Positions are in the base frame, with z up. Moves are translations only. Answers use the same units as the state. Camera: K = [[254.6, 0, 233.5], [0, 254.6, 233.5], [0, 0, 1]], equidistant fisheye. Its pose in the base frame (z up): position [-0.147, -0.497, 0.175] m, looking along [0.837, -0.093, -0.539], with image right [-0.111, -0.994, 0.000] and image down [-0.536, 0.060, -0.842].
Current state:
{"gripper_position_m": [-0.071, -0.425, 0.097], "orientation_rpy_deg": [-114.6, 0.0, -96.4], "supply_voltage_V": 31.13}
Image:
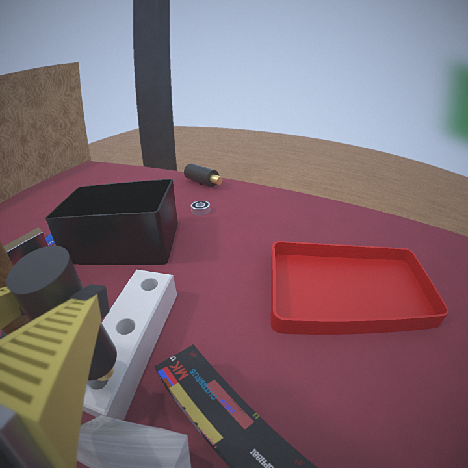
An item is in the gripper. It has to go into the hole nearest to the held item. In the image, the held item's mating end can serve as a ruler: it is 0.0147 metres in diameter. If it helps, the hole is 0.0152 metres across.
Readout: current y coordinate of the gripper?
-0.425
